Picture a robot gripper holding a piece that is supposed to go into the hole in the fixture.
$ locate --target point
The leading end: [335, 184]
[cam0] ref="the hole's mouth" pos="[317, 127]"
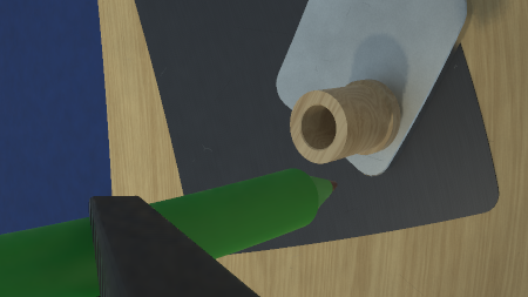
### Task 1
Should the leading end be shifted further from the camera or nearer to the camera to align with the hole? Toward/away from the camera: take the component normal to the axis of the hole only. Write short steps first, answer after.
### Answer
Leading end at [335, 184], hole at [317, 127]
Gap along the axis ≈ 44.0 mm
Pushed straight in, it lands at [396, 162]
Its miss has a component of 68.9 px nearer to the camera
Scale that way ≈ 2.08 px/mm
Offset = 68.9 / 2.08 = 33.1 mm
Answer: Further
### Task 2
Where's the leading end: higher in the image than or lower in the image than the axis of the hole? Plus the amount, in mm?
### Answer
21.3 mm lower
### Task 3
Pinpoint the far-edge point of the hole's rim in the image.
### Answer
[301, 132]
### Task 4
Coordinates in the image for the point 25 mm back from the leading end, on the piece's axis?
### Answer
[288, 200]
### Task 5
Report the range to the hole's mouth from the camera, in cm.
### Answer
24.6 cm
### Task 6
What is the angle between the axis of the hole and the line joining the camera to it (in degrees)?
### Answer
35
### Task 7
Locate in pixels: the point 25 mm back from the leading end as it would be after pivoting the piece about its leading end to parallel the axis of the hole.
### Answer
[288, 200]
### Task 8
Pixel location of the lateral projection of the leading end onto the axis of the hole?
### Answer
[249, 141]
